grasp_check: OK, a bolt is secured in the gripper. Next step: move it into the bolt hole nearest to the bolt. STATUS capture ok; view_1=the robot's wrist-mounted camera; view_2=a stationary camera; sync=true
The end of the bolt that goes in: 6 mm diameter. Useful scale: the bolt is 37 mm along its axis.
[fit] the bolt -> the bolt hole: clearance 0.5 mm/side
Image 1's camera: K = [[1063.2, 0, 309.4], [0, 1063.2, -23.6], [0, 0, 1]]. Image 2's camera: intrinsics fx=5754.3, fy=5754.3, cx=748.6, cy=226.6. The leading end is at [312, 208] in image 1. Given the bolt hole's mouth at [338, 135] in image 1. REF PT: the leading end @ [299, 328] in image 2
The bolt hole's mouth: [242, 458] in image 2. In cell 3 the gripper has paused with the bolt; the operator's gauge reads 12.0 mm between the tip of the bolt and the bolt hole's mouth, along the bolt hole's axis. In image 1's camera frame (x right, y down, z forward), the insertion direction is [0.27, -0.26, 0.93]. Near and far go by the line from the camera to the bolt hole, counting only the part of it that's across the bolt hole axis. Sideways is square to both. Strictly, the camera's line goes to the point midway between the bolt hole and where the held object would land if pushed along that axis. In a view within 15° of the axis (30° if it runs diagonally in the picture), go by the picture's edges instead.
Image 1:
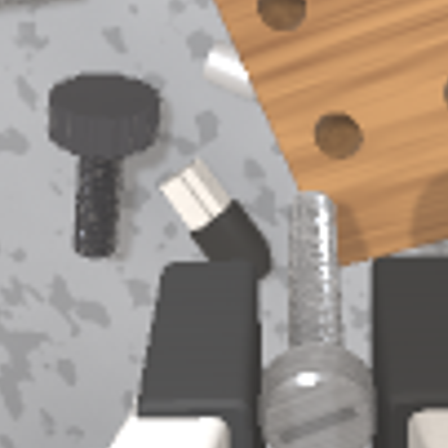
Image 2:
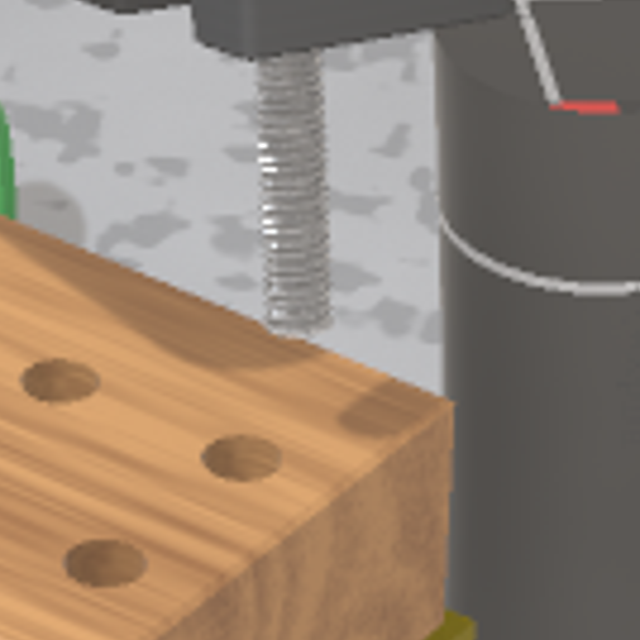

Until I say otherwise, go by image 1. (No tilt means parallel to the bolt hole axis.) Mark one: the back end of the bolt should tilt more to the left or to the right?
left
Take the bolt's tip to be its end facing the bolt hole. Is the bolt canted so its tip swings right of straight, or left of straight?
Left
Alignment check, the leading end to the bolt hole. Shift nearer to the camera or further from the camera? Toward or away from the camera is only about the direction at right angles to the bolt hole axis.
nearer
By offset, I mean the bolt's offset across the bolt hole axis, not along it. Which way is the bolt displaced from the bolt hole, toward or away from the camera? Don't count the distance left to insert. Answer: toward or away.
away
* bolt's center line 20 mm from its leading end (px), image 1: [315, 309]
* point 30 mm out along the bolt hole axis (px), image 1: [271, 243]
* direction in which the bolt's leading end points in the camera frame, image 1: [-0.01, -0.35, 0.94]
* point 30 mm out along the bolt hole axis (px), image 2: [251, 160]
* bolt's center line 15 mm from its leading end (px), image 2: [292, 157]
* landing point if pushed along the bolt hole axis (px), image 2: [294, 444]
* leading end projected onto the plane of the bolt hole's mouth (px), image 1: [335, 168]
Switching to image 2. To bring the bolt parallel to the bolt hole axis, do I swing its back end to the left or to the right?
right
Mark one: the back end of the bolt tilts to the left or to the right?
left
